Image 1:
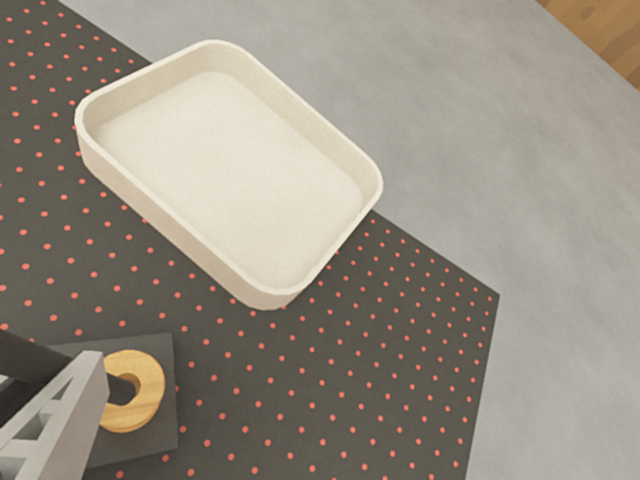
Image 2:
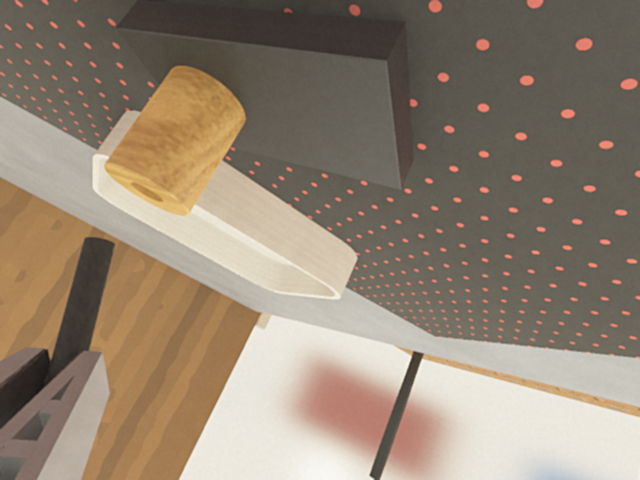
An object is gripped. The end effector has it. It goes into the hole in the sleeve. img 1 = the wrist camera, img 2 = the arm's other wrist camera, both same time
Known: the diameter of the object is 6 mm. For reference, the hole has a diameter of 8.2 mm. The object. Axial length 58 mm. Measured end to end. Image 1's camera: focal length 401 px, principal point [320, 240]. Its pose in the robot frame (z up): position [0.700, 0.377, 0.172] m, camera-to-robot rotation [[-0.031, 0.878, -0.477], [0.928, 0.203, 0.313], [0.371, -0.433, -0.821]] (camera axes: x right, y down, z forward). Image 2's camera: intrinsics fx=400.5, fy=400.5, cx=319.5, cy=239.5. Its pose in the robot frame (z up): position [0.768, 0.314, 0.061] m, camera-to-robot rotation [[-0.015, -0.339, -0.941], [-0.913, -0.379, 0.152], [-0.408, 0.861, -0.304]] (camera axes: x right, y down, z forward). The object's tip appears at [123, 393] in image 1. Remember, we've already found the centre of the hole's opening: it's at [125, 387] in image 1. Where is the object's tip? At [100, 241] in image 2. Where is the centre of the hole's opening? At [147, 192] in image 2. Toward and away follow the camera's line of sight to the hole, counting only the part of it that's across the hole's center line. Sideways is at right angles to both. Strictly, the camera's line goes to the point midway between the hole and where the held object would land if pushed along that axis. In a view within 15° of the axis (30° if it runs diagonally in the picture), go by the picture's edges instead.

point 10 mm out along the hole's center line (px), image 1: [124, 382]
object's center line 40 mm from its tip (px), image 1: [23, 359]
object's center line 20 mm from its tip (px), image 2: [75, 336]
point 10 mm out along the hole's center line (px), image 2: [123, 228]
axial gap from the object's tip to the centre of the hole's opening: 15.0 mm
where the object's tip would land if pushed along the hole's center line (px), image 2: [138, 184]
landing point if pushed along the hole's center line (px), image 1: [125, 399]
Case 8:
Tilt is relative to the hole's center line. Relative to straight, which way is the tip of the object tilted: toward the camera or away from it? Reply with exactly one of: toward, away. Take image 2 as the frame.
away
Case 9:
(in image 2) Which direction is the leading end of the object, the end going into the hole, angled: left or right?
left
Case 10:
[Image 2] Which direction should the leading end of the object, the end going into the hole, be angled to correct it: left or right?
right
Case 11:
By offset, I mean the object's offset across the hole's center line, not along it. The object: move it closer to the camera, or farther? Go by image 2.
Farther
